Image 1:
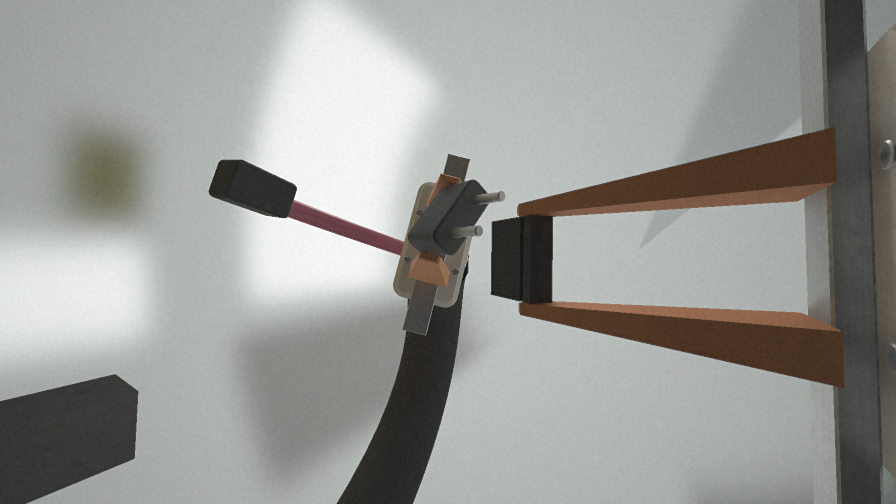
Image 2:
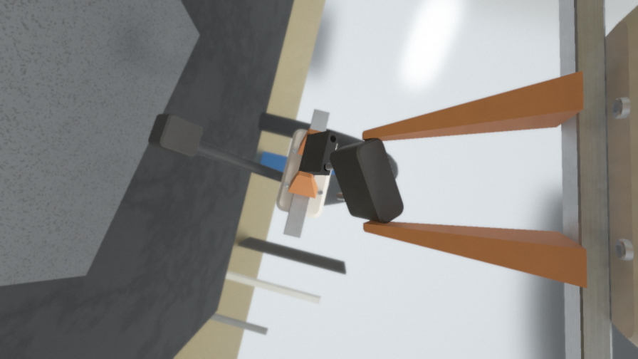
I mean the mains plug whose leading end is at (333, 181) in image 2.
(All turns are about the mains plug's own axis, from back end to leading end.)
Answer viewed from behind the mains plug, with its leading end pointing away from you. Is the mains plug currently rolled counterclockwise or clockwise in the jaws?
Counterclockwise
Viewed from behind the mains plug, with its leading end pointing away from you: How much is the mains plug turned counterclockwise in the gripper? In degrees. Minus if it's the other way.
+22
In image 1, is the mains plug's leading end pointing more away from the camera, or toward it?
Toward
